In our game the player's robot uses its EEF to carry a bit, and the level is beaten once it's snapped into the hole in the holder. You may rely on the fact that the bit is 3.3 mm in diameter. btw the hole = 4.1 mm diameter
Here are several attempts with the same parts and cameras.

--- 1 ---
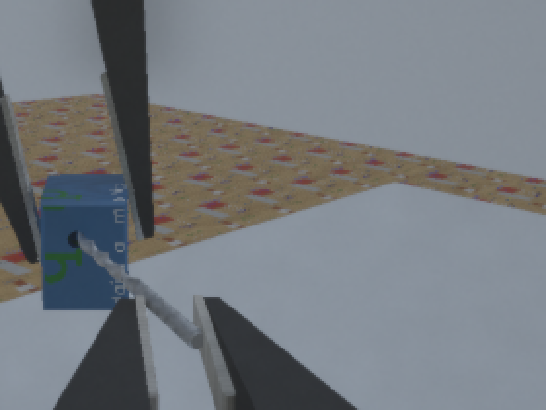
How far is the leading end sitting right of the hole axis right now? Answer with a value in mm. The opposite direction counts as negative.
0.8
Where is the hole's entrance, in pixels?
[76, 239]
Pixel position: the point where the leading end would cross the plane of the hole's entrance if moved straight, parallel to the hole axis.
[80, 234]
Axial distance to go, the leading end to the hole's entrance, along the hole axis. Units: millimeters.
2.9 mm

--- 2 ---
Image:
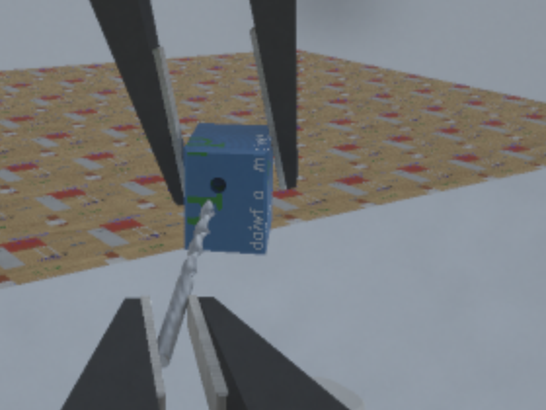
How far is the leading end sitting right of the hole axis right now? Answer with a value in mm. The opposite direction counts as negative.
0.0
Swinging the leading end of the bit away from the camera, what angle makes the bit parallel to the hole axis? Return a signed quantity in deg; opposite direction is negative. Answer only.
8
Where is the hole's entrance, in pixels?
[217, 185]
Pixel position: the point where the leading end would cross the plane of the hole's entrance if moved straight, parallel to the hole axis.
[217, 185]
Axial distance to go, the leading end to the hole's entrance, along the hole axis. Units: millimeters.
15.7 mm

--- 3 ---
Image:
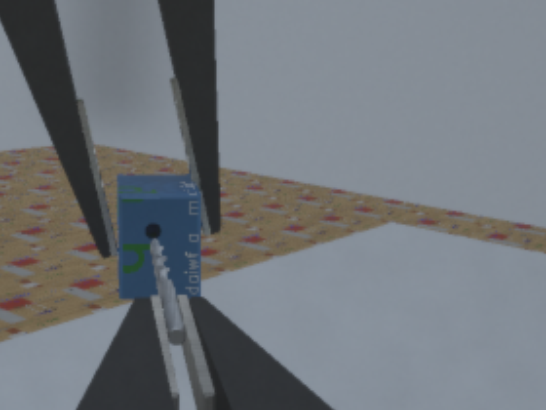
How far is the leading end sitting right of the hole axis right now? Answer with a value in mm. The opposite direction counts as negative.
0.0
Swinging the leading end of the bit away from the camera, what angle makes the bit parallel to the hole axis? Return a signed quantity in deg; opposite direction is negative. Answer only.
0
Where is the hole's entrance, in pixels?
[153, 231]
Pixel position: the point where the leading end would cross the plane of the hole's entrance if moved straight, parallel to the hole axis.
[153, 231]
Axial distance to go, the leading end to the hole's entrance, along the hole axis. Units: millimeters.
12.1 mm

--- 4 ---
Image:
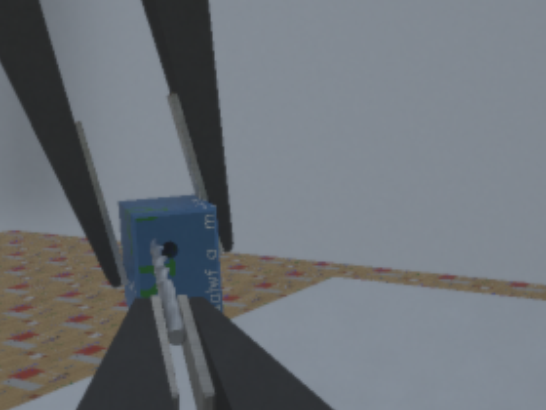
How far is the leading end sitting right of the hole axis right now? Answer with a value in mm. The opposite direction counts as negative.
-3.2
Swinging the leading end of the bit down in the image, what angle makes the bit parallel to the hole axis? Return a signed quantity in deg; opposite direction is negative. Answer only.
6
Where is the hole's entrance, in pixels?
[169, 250]
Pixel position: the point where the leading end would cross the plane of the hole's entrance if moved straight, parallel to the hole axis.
[155, 244]
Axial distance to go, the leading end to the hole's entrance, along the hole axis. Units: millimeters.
Hard to tell when looking along the axis: about 0 to 8 mm. A side view would help.

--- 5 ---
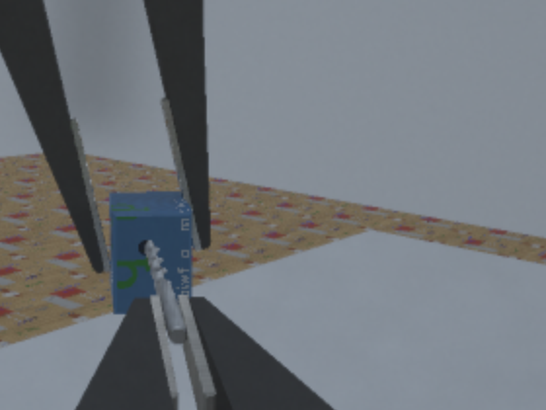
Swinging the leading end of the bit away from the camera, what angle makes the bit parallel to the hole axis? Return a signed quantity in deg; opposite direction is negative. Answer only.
0
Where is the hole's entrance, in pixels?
[146, 247]
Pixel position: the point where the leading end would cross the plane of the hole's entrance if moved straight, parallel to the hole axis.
[145, 227]
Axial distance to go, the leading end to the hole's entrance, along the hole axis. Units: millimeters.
18.1 mm

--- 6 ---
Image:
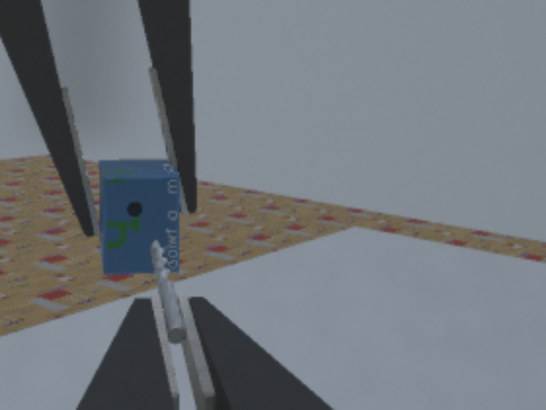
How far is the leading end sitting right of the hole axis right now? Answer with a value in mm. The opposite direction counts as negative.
3.0
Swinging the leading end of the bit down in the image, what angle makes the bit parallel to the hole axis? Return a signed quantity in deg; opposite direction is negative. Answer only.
0
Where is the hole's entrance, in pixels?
[134, 209]
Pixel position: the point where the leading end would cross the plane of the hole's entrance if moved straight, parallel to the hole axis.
[146, 220]
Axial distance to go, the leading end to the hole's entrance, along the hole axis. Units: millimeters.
Hard to tell when looking along the axis: about 12 to 36 mm. A side view would help.

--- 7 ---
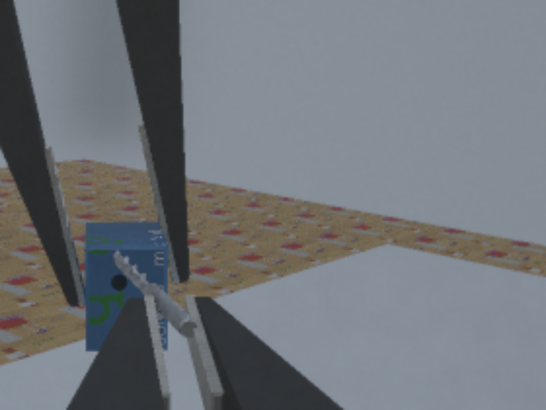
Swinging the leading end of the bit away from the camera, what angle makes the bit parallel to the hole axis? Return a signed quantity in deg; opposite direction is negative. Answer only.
-2
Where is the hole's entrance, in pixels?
[119, 282]
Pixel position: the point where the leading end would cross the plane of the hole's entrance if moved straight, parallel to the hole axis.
[117, 246]
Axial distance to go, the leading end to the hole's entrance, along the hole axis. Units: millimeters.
10.1 mm

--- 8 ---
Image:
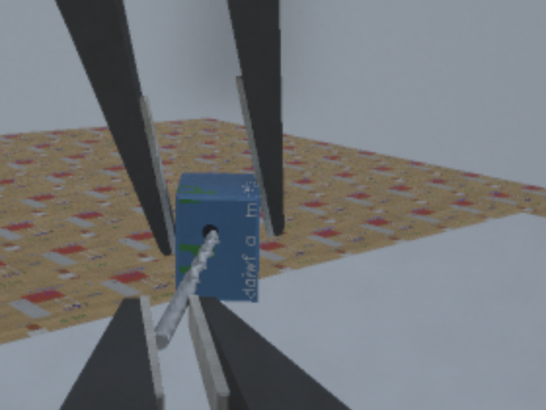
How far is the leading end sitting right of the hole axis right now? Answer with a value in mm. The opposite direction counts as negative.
1.2
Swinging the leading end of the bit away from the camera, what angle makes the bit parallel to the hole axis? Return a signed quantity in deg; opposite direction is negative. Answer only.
2
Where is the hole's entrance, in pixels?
[210, 232]
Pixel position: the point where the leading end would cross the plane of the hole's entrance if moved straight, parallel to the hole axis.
[215, 223]
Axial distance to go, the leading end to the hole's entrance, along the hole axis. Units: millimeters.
11.4 mm
